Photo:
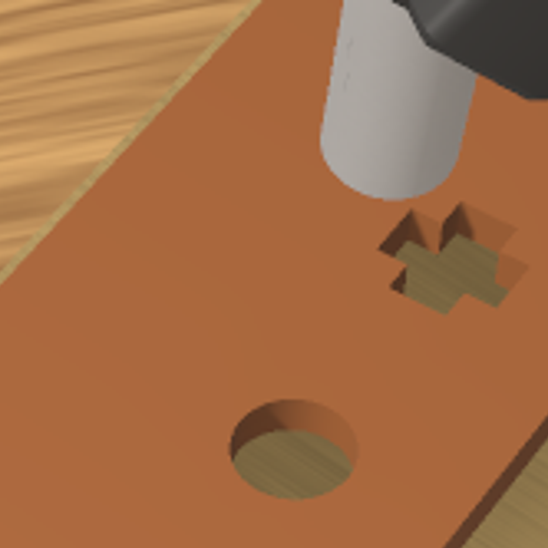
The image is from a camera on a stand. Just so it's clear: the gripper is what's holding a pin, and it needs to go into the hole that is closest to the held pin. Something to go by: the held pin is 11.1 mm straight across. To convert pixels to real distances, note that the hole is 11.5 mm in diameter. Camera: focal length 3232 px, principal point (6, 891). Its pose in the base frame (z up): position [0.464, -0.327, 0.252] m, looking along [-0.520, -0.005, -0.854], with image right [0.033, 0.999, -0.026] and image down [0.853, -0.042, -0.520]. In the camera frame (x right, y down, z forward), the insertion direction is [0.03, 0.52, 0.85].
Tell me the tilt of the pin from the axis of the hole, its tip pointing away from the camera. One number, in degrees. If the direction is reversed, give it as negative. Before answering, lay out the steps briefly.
Tip at (389, 142)
10 mm back along its center line: (406, 62)
If it were straight, that would be at (399, 49)
The difference has a component of 11.9 px closer to the camera
At about 9.31 px/mm, that's 11.9 / 9.31 = 1.3 mm
Its top leans asin(1.3 / 10) = 7° that way, so its tip points farther from the camera
Answer: +7

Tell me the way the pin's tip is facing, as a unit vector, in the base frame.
[-0.14, -0.04, -0.99]

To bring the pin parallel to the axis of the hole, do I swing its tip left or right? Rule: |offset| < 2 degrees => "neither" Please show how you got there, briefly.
Tip at (389, 142)
10 mm back along its center line: (406, 62)
If it were straight, that would be at (399, 49)
The difference has a component of 7.6 px right
At about 13.0 px/mm, that's 7.6 / 13.0 = 0.6 mm
Its top leans asin(0.6 / 10) = 3° that way, so its tip points left
Answer: right

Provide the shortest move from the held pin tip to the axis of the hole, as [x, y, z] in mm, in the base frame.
[1.2, -6.0, 0.0]

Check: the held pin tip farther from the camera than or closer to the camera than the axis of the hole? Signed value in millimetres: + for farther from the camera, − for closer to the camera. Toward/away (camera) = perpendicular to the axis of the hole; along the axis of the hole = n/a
+2.1

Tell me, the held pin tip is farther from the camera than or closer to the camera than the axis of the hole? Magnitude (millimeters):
farther, 2.1 mm

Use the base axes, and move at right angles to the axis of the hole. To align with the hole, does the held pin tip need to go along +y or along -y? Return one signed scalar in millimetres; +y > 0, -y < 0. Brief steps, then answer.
Move right ≈ -5.7 mm, along [0.15, 0.99, 0.00]
Move farther from the camera ≈ -2.1 mm, along [-0.99, 0.15, 0.00]
y: -5.7 × 0.99 + -2.1 × 0.15 = -6.0 mm
Answer: -6.0
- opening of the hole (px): (293, 448)
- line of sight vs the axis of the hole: 39 degrees
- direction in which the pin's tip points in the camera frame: [-0.02, 0.40, 0.92]
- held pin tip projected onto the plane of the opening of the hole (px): (359, 435)
